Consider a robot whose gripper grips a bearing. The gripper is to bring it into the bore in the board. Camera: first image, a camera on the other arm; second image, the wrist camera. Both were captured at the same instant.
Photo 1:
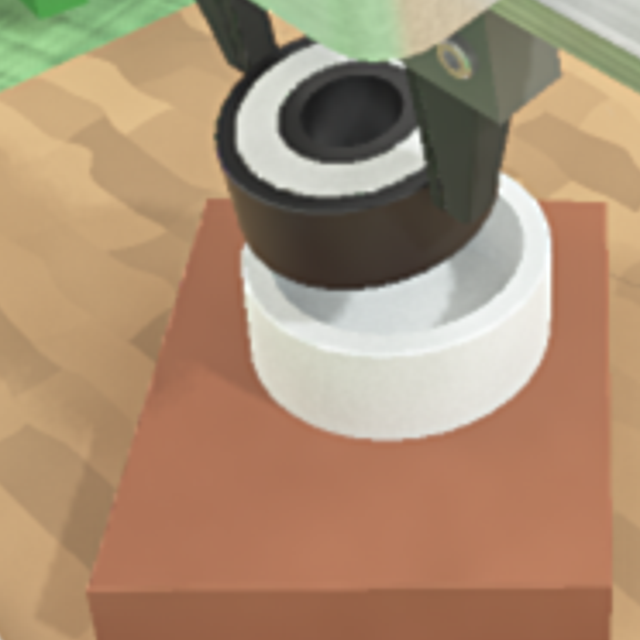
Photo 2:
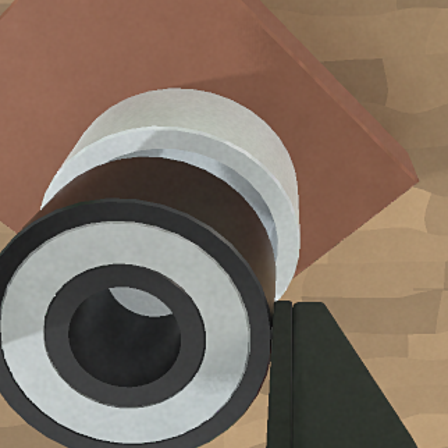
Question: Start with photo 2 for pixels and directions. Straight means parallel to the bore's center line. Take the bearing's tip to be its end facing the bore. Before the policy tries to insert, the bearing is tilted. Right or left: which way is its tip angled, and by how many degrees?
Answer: Right, 4 degrees
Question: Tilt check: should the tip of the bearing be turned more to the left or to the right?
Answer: left
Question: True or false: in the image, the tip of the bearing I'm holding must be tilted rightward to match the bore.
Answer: False
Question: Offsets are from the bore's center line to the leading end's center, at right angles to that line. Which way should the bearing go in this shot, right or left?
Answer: It should go right.
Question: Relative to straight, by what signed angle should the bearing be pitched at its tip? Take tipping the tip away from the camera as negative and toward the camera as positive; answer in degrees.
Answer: +9°
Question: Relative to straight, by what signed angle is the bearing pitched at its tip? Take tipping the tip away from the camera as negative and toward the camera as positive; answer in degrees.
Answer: -9°
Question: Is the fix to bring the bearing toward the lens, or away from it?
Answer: Away from the lens, 4.1 mm.
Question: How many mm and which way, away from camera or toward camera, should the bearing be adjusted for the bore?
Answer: 4.1 mm away from the camera.
